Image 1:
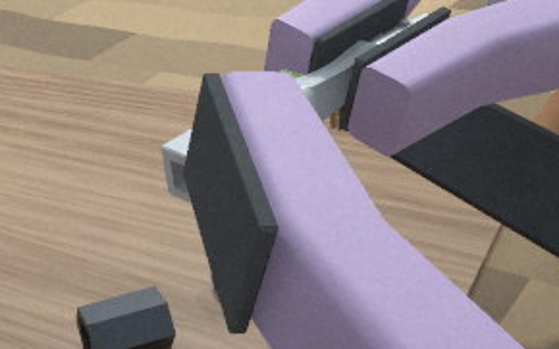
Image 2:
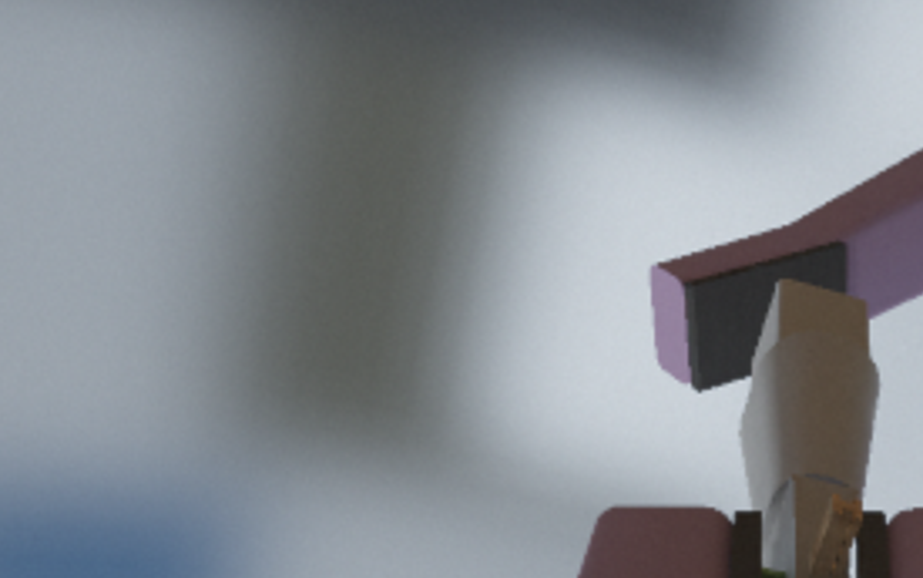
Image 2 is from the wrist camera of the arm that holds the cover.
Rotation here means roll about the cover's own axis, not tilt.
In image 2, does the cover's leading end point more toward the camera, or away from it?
Away

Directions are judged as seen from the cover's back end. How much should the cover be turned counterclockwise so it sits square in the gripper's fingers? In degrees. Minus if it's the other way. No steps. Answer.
16

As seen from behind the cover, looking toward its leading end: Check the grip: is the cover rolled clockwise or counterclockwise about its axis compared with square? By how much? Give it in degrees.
Clockwise, 16°
